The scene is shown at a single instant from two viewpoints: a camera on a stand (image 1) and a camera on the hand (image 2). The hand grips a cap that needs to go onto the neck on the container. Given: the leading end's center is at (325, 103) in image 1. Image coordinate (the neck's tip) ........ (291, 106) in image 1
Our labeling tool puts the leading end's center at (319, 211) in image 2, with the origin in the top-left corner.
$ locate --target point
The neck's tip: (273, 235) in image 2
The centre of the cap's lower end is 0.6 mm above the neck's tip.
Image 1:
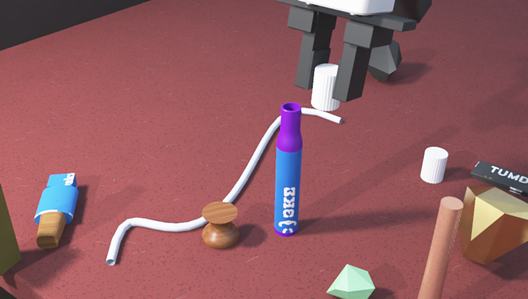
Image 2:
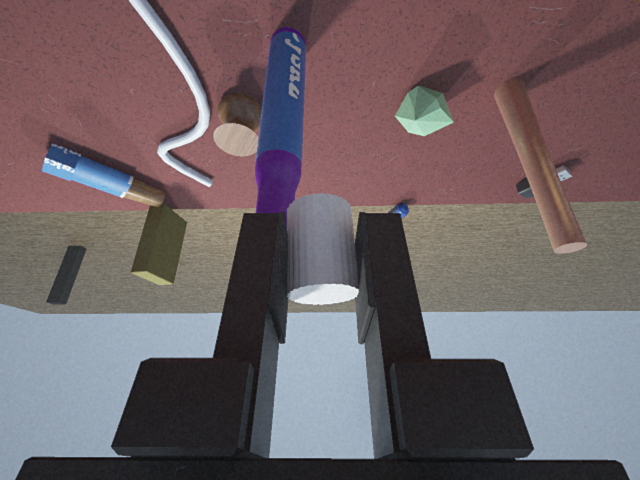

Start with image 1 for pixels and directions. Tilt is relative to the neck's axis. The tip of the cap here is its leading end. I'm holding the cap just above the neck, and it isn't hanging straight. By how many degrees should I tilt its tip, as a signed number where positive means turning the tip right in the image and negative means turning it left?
2°

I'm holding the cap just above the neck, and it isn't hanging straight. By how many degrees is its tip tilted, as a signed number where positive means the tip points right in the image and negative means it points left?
-2°

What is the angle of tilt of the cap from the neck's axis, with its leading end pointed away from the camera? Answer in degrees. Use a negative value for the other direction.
1

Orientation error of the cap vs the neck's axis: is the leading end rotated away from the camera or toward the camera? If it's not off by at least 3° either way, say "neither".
neither

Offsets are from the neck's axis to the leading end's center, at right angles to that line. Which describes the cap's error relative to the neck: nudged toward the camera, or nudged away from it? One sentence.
It's nudged away from the camera.

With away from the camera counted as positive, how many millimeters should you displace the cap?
-6.3 mm
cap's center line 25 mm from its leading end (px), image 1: (329, 72)
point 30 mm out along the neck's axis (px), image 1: (292, 68)
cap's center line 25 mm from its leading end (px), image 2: (323, 286)
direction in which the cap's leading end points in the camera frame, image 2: [-0.04, -0.90, 0.44]
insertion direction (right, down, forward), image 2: [0.00, -0.90, 0.44]
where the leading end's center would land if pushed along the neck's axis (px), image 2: (319, 209)
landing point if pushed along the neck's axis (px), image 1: (325, 104)

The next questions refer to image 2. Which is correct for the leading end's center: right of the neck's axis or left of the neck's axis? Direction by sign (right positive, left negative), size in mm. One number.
15.5
